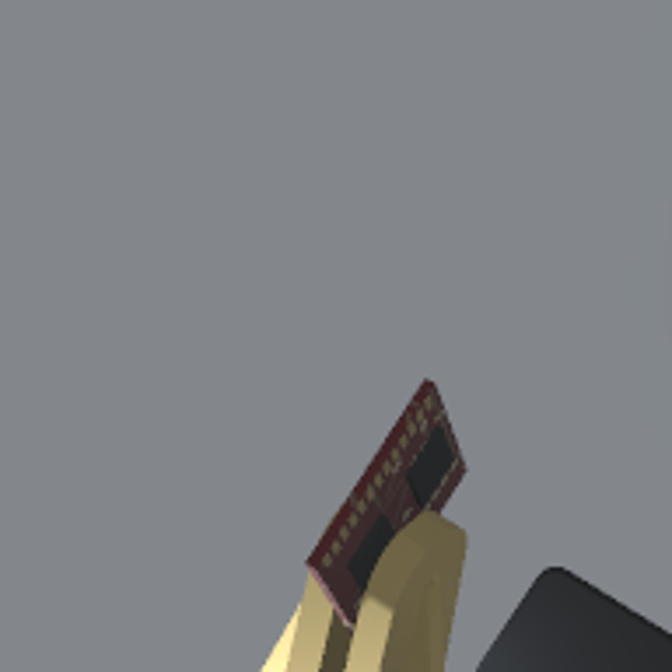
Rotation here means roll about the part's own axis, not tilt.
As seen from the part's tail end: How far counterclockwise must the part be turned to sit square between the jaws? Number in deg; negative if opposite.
4

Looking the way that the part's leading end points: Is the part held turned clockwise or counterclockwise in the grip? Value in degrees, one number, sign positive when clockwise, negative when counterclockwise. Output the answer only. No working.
4
